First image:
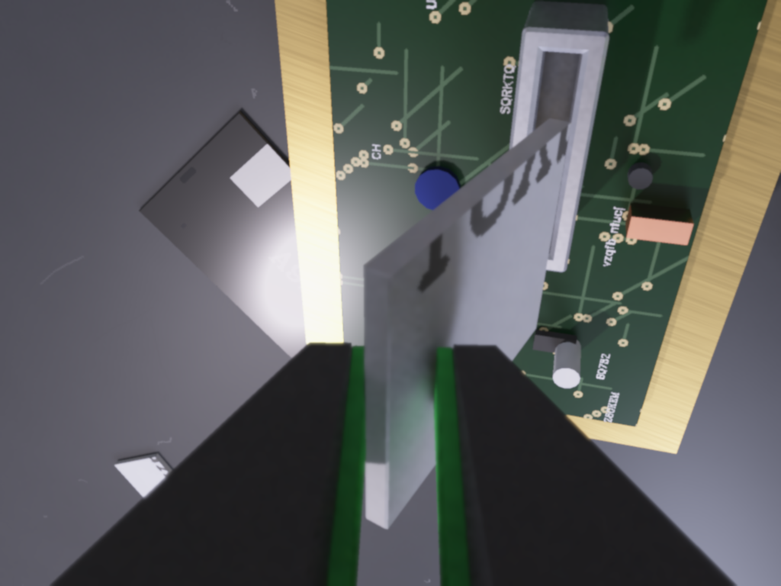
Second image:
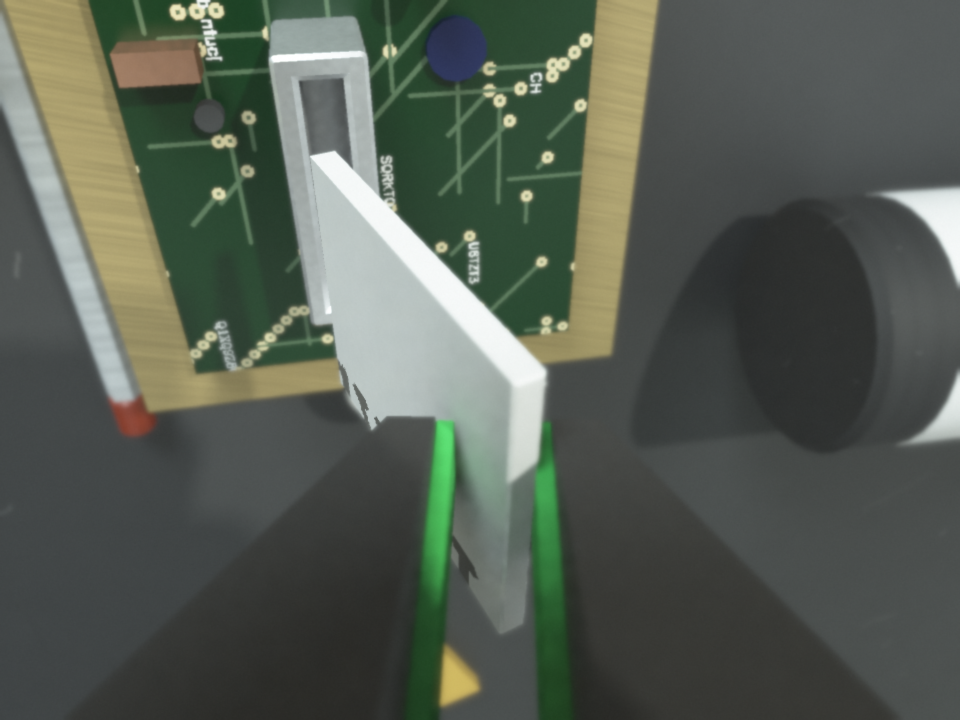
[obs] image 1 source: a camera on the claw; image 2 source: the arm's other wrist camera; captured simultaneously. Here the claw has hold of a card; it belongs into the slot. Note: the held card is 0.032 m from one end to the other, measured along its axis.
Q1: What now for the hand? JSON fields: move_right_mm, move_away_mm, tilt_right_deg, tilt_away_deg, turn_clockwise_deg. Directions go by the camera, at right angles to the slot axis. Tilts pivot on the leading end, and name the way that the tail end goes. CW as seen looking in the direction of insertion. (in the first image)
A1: {"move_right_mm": -0.7, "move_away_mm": -0.6, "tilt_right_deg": 18, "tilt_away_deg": 2, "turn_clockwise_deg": 0}
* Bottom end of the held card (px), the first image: (542, 232)
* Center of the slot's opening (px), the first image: (546, 163)
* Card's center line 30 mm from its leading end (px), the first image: (390, 399)
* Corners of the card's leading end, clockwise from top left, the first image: (550, 117), (571, 121), (536, 327), (519, 321)
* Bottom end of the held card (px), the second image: (337, 277)
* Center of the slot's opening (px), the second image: (336, 204)
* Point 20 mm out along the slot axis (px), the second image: (347, 305)
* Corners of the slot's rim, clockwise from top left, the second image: (298, 82), (343, 79), (367, 304), (330, 308)
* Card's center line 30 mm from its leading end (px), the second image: (504, 502)
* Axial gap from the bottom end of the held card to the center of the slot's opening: 16.1 mm
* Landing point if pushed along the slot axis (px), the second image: (329, 200)
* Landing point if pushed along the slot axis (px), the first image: (551, 168)
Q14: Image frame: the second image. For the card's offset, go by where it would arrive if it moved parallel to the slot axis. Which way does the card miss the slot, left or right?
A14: left
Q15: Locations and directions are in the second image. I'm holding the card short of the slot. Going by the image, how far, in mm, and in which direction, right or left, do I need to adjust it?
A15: 0.7 mm, right
